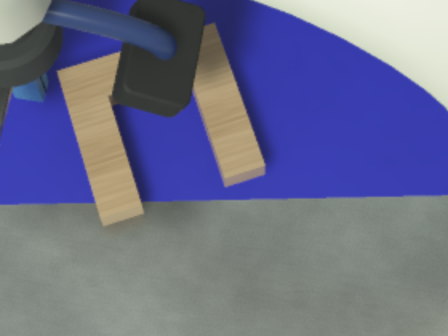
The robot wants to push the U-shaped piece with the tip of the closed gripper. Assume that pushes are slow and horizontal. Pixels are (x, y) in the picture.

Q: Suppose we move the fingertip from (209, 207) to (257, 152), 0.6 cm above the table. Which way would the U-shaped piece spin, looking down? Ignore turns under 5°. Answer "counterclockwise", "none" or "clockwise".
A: counterclockwise
